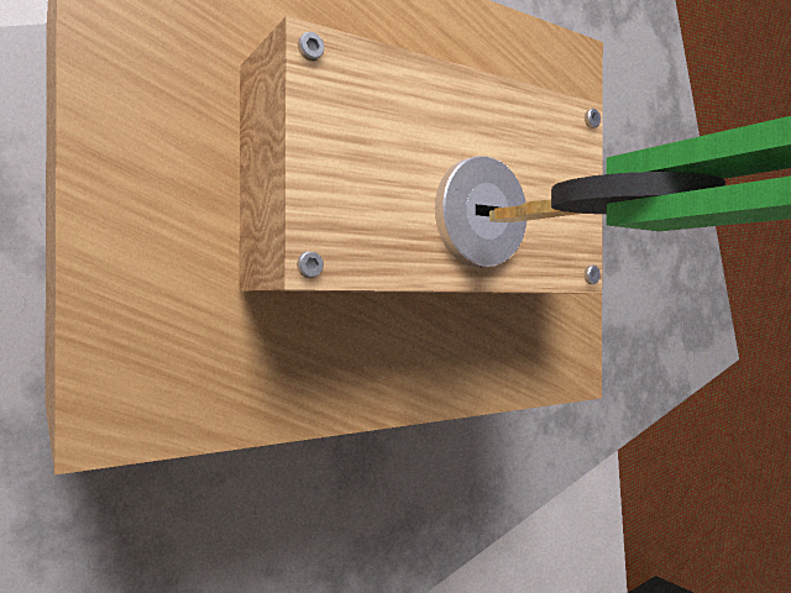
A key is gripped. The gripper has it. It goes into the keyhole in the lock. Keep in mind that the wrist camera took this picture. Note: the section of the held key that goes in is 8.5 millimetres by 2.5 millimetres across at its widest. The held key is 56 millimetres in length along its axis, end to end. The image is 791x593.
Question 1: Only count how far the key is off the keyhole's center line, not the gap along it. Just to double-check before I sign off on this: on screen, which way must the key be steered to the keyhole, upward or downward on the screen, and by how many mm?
Upward, 1.6 mm
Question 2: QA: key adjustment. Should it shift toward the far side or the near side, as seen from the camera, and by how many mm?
Far side, 6.4 mm
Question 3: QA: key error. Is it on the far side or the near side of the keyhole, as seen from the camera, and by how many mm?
Near side, 6.4 mm
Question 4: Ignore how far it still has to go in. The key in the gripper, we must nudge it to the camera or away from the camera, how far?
Away from the camera, 6.4 mm.
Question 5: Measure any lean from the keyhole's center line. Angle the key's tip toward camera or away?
toward
